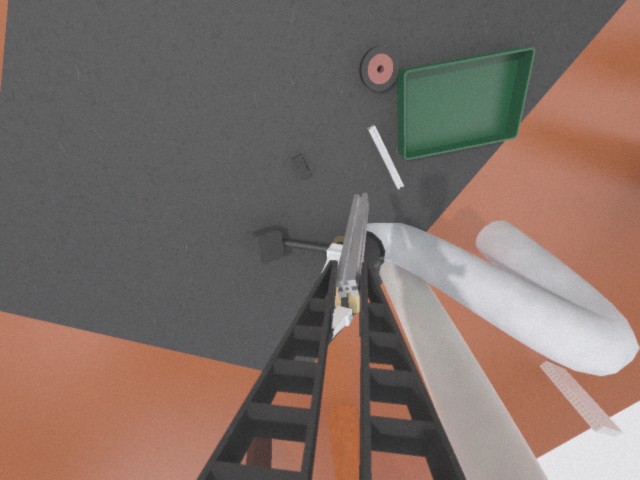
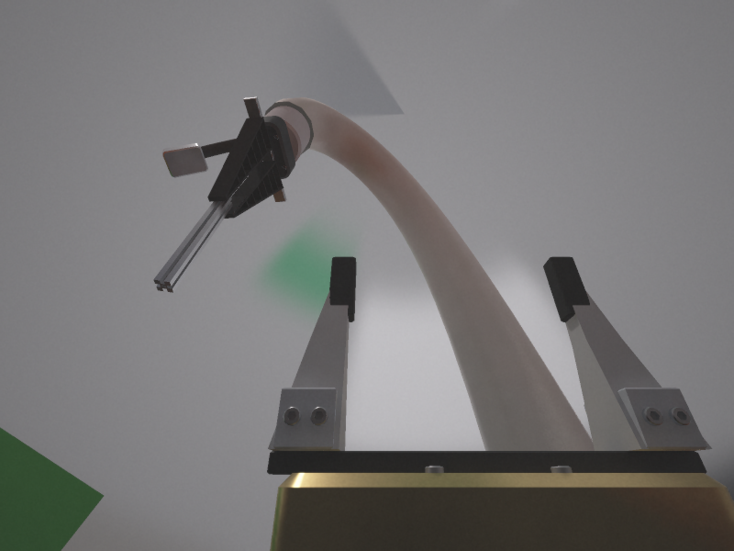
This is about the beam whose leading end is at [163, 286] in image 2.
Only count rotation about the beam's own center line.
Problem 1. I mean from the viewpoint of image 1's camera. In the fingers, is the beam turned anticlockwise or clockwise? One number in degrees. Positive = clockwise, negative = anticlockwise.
-15.3
